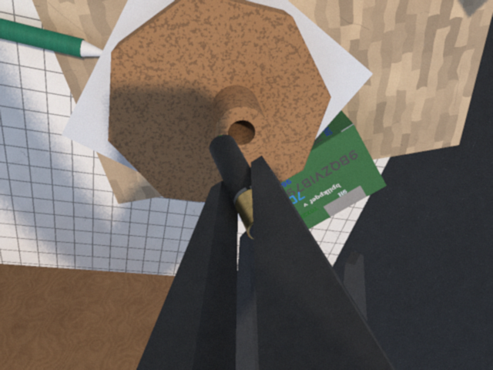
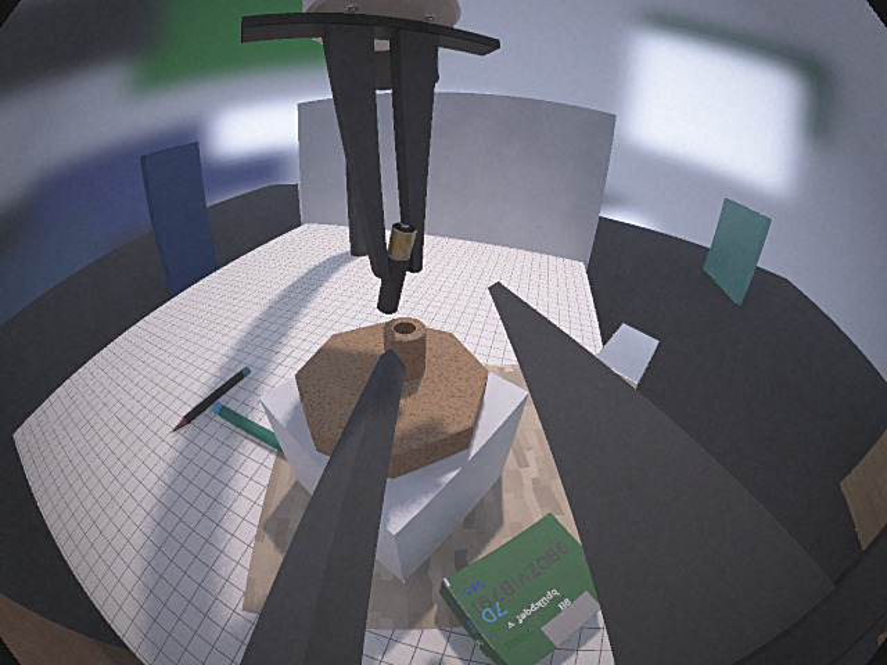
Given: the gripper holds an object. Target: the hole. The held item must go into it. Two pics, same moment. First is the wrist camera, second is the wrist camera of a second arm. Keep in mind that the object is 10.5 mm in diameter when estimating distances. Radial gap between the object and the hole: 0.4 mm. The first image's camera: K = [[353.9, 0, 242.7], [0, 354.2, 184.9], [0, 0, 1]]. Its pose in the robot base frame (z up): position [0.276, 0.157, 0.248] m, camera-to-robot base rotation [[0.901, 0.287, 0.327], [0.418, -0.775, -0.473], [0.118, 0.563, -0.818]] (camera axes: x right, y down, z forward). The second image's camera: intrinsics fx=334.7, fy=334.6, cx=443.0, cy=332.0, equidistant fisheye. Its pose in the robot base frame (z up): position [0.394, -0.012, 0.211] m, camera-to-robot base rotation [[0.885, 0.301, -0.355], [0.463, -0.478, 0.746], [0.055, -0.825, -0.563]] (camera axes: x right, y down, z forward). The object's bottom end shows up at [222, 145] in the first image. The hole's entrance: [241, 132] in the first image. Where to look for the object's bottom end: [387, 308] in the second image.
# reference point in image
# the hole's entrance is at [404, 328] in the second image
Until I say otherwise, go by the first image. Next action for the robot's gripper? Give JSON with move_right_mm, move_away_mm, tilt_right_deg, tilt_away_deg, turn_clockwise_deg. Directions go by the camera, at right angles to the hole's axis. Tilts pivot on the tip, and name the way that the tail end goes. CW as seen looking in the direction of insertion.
{"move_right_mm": 8.5, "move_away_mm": 1.7, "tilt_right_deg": -11, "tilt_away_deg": -9, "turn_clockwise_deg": 0}
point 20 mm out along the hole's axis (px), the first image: [248, 157]
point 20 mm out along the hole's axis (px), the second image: [404, 292]
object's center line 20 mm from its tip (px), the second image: [394, 274]
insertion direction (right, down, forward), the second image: [-0.05, 0.82, 0.56]
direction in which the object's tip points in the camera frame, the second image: [-0.26, 0.72, 0.64]
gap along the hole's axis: 11 mm
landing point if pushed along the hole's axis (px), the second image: [387, 326]
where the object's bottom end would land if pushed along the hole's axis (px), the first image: [220, 133]

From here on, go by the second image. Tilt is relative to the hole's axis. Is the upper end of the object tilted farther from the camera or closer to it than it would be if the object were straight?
closer

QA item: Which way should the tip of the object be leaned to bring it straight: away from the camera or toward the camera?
The tip should be leaned 9° toward the camera.
